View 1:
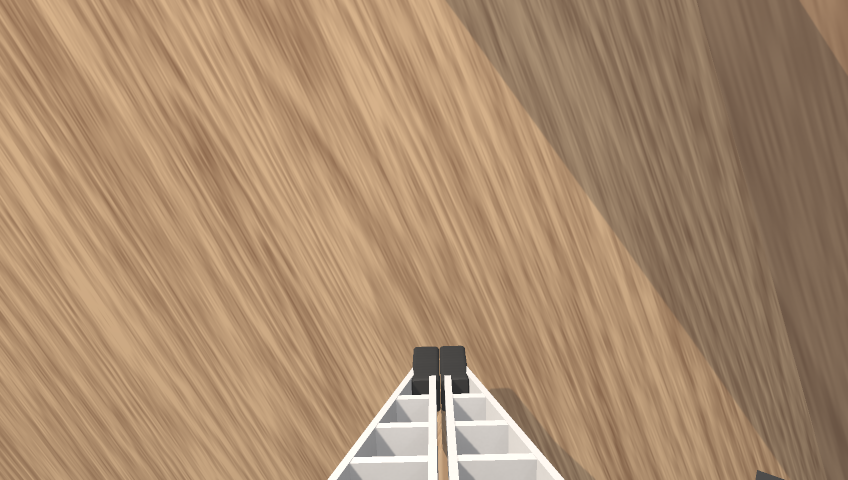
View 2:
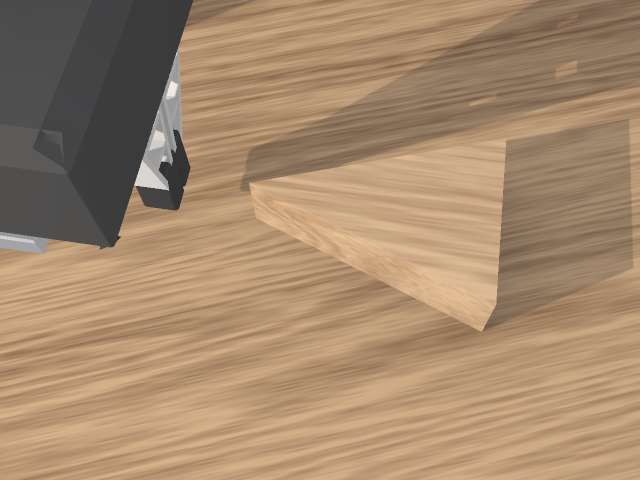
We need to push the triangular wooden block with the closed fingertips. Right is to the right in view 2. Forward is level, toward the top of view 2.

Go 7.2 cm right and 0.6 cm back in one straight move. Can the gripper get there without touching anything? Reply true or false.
false
